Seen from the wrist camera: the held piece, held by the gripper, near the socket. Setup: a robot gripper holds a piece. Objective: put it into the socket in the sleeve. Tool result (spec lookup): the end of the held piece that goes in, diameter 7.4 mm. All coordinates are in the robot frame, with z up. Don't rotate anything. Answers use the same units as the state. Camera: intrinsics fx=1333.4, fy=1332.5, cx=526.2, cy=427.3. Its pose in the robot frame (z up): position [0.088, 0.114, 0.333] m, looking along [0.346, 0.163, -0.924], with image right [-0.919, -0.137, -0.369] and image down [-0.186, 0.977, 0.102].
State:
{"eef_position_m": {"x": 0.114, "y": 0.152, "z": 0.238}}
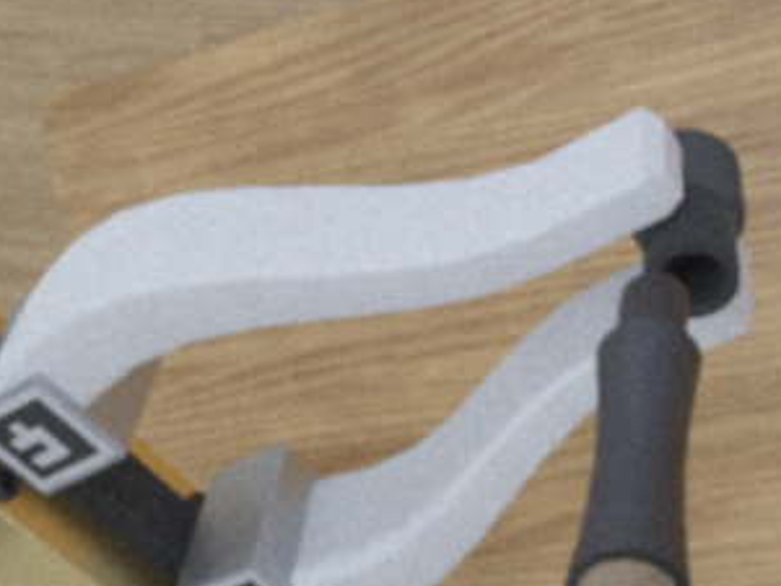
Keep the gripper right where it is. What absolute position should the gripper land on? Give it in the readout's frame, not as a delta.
{"x": 0.114, "y": 0.152, "z": 0.238}
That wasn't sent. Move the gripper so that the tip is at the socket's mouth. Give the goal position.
{"x": 0.116, "y": 0.151, "z": 0.216}
